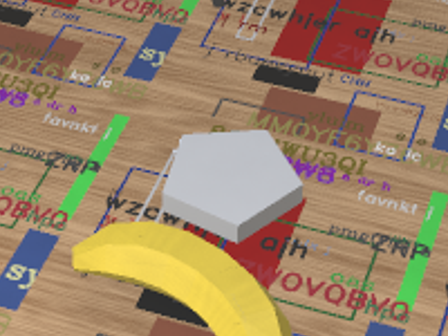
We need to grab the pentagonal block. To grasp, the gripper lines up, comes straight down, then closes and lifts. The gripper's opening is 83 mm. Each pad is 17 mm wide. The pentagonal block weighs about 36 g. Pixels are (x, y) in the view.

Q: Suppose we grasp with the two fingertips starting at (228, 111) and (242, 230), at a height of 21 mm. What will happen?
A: The fingers miss it, and close on air.
